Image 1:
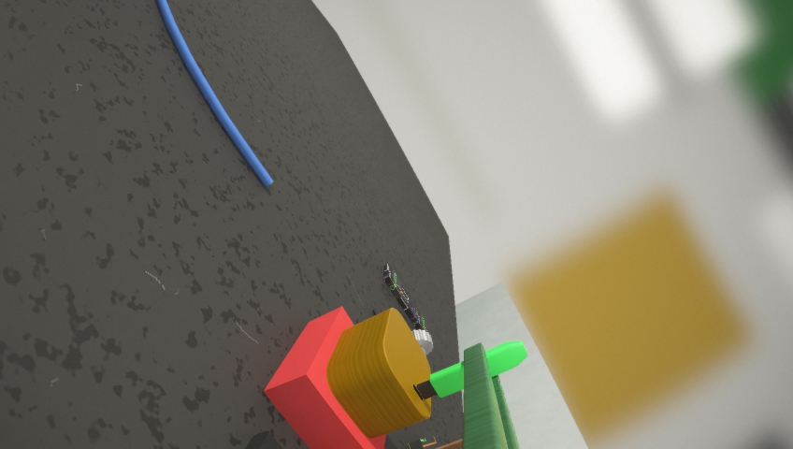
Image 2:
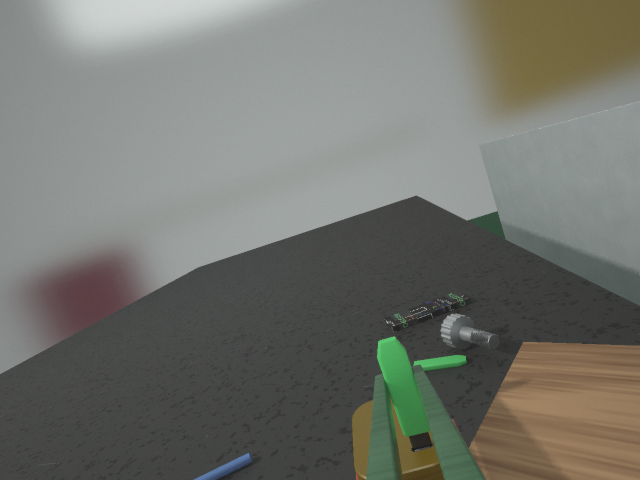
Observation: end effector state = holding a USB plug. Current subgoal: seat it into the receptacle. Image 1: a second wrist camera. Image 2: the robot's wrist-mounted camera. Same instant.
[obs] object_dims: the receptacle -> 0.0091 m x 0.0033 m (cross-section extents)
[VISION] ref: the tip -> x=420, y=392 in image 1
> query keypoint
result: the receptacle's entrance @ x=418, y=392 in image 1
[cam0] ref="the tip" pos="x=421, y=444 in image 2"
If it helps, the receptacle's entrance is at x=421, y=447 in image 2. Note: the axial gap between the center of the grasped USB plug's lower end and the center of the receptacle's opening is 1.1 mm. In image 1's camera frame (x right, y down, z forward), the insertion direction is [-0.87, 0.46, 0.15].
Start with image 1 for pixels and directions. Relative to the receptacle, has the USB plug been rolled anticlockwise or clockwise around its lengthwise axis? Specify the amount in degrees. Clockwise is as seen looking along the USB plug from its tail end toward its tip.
3° clockwise
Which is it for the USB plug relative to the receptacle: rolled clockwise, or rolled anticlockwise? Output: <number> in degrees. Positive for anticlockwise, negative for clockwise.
-3
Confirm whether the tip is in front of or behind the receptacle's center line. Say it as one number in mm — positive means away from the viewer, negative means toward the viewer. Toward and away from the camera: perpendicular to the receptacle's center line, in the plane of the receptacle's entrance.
0.2
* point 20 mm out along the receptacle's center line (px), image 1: x=459, y=375
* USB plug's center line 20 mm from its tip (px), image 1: x=462, y=375
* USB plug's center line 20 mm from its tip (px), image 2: x=407, y=403
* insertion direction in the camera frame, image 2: [0.33, 0.94, 0.12]
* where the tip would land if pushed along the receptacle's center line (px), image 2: x=422, y=446
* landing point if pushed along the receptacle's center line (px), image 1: x=418, y=393
